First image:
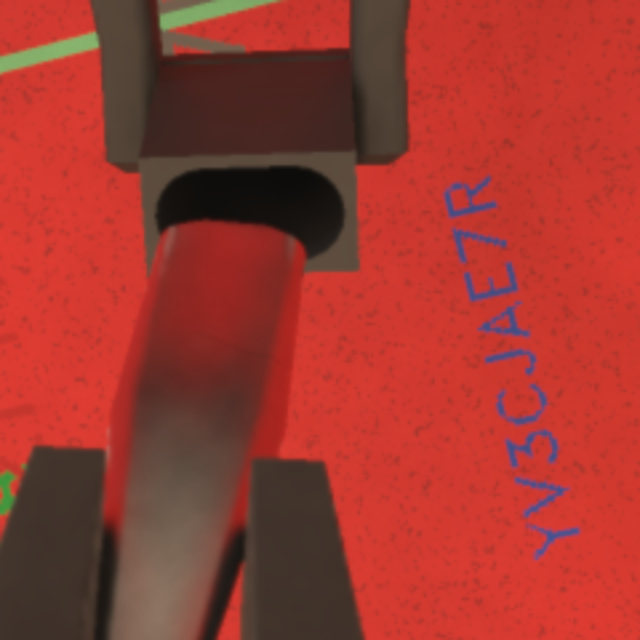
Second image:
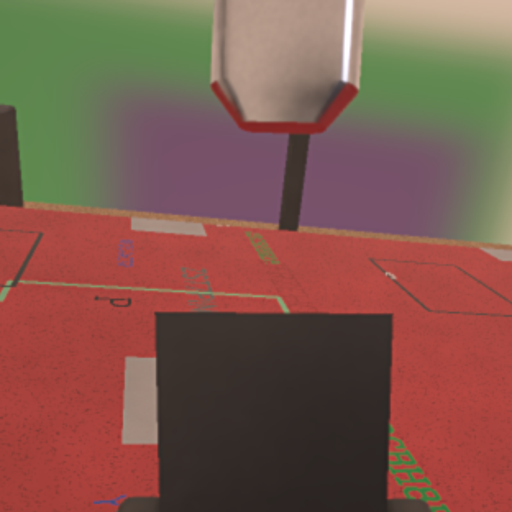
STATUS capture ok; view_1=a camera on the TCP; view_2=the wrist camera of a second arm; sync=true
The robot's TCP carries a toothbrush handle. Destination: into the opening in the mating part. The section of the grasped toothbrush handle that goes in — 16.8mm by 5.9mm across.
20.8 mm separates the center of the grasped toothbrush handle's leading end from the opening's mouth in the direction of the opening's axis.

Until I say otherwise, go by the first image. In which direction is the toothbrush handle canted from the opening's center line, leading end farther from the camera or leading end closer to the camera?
closer

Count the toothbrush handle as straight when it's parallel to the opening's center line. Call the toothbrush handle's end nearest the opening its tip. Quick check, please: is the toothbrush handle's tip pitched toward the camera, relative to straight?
Yes

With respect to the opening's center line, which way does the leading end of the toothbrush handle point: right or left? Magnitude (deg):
3 deg right

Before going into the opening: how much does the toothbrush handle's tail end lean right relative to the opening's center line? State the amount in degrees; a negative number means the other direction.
-3

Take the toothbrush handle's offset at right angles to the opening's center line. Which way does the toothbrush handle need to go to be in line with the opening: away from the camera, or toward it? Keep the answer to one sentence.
It needs to go away from the camera.

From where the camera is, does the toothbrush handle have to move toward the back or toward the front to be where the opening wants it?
back

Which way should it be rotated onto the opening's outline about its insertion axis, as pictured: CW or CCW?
CCW

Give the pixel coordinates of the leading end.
(234, 236)

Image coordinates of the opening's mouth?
(249, 215)

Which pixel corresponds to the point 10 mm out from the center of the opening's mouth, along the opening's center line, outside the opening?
(247, 248)

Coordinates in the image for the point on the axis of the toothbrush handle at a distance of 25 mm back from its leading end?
(213, 345)

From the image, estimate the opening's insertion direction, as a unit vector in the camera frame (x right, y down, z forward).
[0.03, -0.32, 0.95]

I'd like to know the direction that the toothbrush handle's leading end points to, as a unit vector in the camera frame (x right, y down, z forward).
[0.08, -0.35, 0.93]

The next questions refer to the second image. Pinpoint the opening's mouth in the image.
(275, 316)

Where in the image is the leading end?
(282, 127)

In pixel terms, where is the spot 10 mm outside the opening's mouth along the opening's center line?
(276, 236)

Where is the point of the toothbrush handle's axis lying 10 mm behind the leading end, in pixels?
(287, 33)

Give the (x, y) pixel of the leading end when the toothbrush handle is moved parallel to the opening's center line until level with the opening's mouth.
(280, 313)

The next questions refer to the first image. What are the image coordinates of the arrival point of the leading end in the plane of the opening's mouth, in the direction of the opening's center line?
(241, 168)

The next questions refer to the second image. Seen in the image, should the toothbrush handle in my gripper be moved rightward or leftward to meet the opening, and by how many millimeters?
Leftward, 1 mm

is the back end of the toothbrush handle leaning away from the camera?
yes
